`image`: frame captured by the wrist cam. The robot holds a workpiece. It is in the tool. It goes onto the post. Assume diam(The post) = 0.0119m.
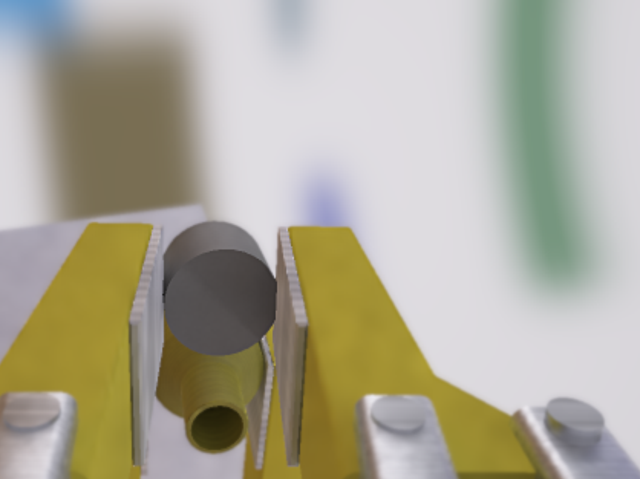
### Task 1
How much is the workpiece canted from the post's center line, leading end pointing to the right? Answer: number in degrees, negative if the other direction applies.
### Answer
-1

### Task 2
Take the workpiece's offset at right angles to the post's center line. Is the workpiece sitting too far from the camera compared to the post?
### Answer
No

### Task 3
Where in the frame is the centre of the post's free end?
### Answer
(217, 428)

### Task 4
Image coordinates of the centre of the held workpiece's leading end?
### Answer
(212, 269)

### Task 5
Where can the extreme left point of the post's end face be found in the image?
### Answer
(185, 435)

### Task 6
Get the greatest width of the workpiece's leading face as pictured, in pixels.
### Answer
105

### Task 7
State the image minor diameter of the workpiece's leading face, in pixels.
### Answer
95

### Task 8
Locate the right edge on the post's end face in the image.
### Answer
(248, 420)

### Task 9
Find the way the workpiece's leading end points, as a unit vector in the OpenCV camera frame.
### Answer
[-0.16, -0.28, 0.95]

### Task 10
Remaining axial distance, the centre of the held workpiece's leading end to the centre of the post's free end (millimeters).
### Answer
2.2 mm

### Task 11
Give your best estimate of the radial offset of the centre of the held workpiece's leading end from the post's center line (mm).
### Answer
33.3
